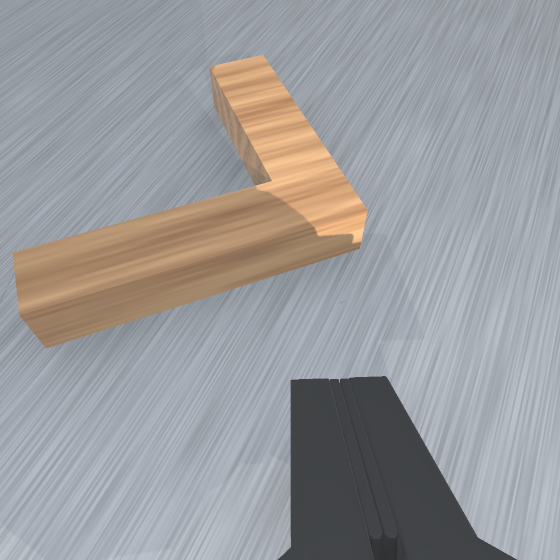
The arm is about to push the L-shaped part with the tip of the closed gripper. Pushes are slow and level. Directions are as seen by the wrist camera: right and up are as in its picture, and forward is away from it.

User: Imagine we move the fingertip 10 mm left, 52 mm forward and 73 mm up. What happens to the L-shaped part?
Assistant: It slides, and turns counterclockwise by about 30° (seen from above).
